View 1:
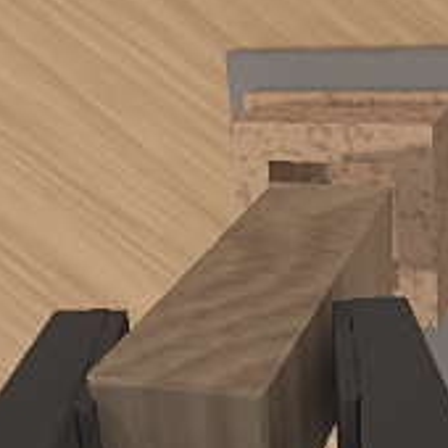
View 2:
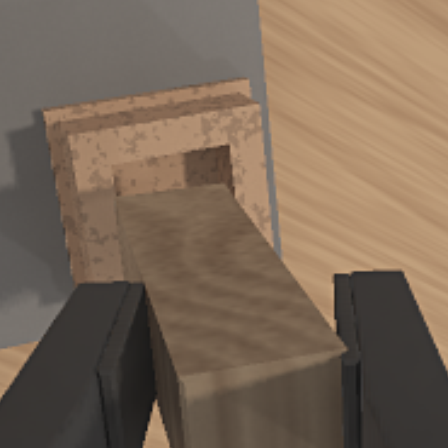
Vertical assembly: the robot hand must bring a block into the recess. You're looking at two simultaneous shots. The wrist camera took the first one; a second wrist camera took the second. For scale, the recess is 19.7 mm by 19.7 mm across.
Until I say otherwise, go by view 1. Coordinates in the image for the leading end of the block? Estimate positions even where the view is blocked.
(334, 240)
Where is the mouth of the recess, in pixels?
(333, 225)
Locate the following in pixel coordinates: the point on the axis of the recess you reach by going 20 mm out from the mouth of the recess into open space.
(285, 274)
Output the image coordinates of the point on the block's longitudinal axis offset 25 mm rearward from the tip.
(286, 311)
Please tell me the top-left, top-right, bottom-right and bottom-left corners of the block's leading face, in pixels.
(277, 184), (389, 188), (390, 296), (283, 289)
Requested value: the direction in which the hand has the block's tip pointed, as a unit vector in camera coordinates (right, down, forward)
[0.27, -0.38, 0.88]
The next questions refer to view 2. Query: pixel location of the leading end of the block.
(174, 241)
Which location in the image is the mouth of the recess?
(179, 211)
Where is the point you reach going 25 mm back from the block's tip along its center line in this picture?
(204, 302)
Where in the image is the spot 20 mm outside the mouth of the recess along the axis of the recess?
(213, 249)
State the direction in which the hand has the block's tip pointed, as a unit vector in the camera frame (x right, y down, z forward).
[-0.27, -0.35, 0.90]
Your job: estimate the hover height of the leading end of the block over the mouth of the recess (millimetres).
9.6
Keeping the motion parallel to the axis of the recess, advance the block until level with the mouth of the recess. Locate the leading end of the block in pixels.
(159, 223)
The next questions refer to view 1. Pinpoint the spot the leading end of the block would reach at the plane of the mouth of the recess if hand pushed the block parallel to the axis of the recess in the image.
(355, 218)
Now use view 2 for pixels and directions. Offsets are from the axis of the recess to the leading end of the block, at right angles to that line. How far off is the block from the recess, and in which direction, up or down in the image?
1.6 mm down
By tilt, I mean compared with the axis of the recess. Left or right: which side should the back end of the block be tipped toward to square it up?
Right
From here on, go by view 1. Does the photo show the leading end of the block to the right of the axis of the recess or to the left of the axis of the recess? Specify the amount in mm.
3.4 mm right
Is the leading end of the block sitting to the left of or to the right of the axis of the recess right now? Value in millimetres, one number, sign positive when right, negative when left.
3.4
